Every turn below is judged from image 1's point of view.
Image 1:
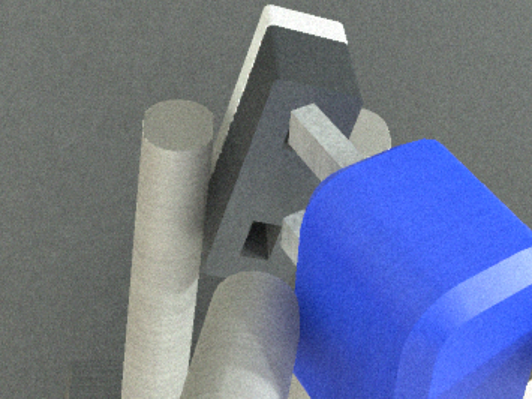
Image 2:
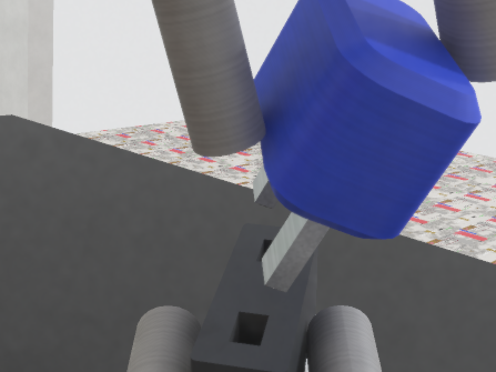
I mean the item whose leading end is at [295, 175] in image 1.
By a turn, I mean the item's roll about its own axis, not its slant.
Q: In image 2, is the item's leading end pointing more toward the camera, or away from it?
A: away
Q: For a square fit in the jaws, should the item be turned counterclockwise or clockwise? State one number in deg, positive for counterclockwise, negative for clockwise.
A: 7
